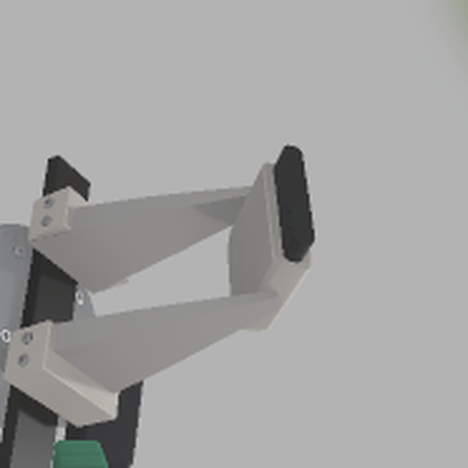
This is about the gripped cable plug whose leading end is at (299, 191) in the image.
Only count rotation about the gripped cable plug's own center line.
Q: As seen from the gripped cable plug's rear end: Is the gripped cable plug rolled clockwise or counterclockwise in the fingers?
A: Clockwise

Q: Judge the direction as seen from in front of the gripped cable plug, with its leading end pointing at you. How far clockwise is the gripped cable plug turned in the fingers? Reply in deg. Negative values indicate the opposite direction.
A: -4.9

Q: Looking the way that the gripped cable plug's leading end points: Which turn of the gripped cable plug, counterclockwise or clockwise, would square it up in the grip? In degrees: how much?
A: Counterclockwise, 4.9 deg
